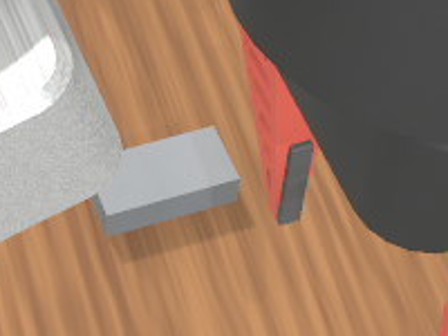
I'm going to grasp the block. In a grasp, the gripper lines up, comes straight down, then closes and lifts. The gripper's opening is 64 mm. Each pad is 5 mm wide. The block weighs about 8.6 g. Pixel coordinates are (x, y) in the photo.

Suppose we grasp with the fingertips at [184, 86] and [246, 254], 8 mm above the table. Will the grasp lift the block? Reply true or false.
true
